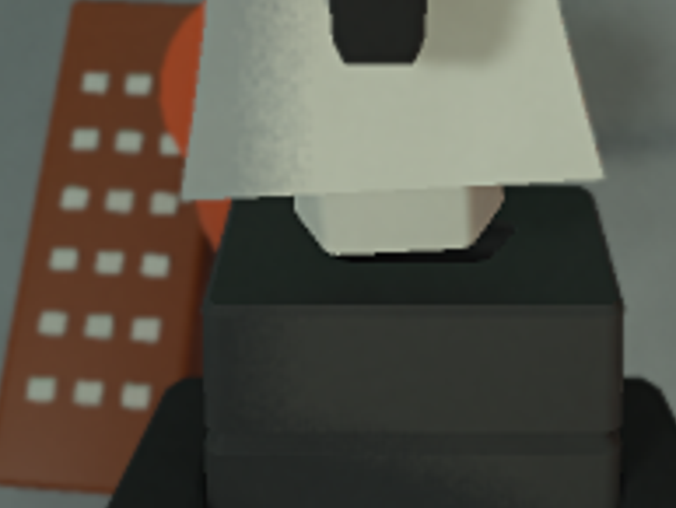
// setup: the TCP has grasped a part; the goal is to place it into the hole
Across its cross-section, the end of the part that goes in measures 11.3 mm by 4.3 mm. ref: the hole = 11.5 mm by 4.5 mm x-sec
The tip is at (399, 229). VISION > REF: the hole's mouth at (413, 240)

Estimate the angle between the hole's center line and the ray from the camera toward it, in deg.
63°

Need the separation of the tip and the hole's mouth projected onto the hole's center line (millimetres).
3.1 mm

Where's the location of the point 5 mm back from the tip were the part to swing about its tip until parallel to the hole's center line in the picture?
(399, 139)

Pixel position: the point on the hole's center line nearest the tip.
(413, 189)

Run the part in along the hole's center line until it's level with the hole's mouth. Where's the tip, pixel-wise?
(399, 283)

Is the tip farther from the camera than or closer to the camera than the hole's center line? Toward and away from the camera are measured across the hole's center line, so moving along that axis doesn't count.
Closer

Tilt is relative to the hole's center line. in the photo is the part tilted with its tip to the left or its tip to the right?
right

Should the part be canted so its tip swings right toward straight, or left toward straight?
Left

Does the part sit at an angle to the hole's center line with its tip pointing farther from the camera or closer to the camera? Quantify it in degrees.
Farther, 6°

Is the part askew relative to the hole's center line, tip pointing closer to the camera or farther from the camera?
Farther
